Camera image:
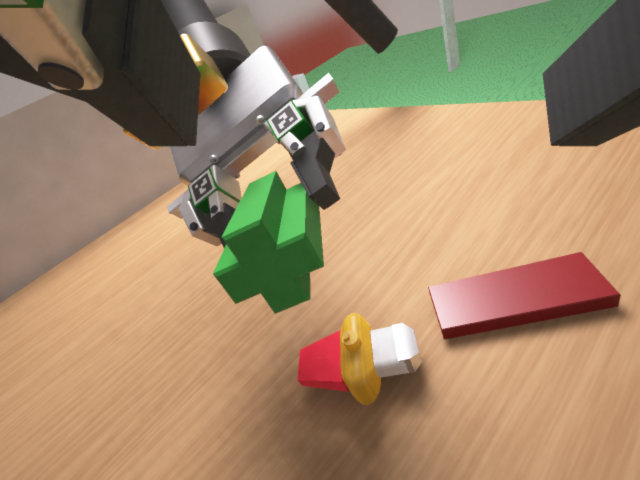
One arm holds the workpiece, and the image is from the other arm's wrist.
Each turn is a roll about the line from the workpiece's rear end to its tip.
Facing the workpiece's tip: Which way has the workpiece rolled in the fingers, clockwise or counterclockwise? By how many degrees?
10.9° clockwise
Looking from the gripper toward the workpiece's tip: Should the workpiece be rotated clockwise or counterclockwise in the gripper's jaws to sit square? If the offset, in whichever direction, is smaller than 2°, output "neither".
clockwise
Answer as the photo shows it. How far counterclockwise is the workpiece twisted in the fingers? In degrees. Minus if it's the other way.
-10.9
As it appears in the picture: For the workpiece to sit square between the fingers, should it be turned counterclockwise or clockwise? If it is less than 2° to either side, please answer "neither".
counterclockwise
